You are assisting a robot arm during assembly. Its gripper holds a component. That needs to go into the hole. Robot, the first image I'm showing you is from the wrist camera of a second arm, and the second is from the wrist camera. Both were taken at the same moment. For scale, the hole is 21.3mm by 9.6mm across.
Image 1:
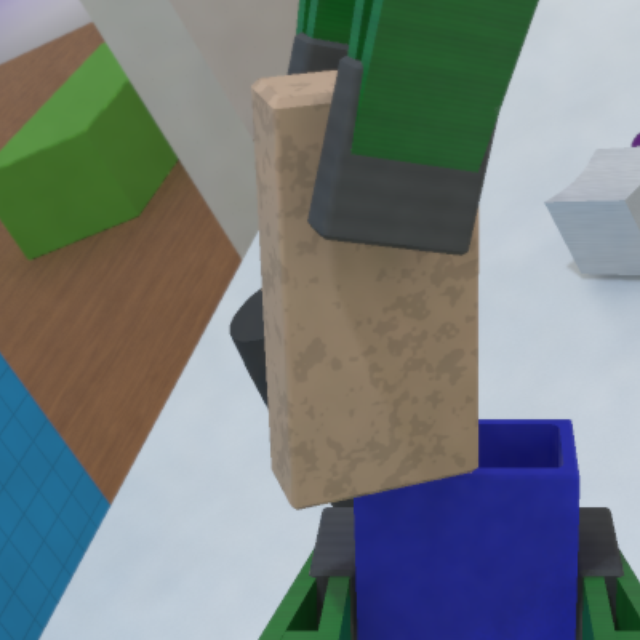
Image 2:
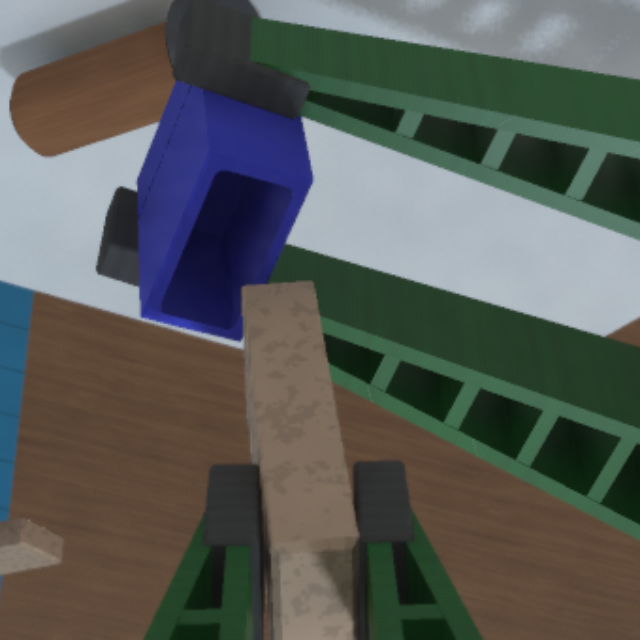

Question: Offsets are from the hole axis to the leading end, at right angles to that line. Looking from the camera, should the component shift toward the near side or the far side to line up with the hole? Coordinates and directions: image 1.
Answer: Far side

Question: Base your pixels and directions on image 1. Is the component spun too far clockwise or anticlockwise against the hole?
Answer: anticlockwise

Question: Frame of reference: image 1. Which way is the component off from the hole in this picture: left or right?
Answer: left

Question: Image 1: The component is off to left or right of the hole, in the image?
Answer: Left
